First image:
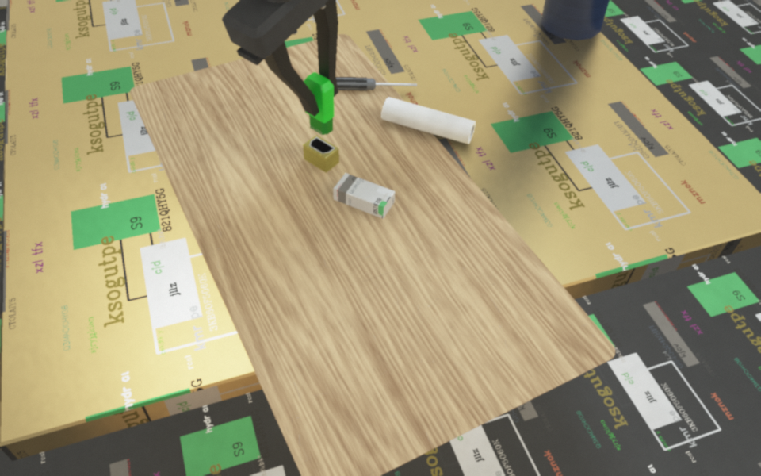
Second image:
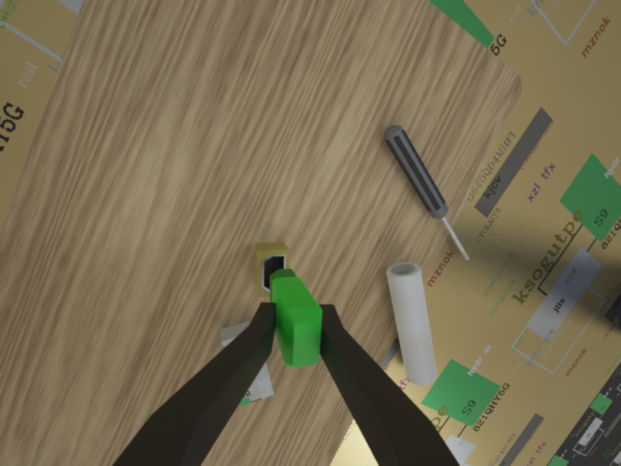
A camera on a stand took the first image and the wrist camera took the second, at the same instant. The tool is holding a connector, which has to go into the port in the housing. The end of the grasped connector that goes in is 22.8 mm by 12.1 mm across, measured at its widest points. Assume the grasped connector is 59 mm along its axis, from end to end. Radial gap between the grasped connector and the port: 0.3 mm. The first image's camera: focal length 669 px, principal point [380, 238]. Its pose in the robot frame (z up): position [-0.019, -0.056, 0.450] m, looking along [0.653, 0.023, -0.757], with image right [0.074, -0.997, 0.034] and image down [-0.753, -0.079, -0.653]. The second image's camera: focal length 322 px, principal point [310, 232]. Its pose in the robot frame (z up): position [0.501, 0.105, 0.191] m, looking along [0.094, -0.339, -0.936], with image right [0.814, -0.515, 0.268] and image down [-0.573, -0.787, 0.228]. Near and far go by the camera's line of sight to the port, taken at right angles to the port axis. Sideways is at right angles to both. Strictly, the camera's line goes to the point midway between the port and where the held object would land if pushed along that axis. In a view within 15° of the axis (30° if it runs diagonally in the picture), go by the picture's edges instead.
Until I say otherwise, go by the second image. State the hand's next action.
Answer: It's lined up and straight, so guide it straight in.
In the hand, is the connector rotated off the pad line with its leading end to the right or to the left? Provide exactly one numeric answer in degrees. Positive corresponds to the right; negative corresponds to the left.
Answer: -14
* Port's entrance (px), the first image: [320, 146]
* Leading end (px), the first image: [320, 128]
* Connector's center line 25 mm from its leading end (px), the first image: [319, 108]
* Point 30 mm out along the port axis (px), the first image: [319, 122]
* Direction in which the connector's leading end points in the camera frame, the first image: [-0.03, 0.65, 0.76]
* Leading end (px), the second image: [280, 287]
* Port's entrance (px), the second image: [273, 273]
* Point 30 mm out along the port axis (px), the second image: [282, 292]
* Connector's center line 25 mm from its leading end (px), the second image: [289, 307]
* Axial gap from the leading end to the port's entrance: 22.7 mm
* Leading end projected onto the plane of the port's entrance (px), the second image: [273, 274]
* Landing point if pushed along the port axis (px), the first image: [321, 146]
